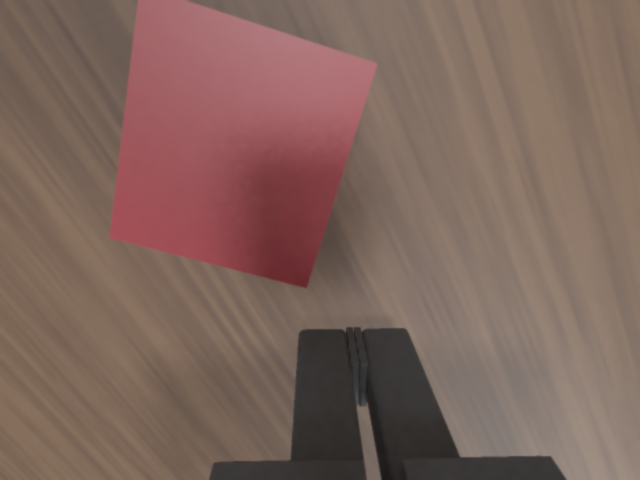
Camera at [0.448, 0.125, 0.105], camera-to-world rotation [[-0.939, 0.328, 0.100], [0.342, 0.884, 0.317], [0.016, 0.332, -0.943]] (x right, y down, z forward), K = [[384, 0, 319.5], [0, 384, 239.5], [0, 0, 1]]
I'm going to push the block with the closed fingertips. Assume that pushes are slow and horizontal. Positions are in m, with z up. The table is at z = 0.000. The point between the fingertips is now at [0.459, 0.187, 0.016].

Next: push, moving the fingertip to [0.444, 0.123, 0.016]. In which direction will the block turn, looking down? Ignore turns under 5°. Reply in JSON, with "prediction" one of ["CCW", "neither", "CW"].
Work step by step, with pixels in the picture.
The push goes from [352, 345] to [325, 89].
In the picture, it goes mostly up.
The center of mass is at [248, 147].
The push's line passes right of the center of mass.
Pushing up, right of the center of mass, turns it counterclockwise.
Answer: {"prediction": "CCW"}

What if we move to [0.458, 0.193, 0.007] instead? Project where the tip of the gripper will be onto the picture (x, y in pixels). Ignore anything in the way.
[362, 345]

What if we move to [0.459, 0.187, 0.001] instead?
[348, 317]
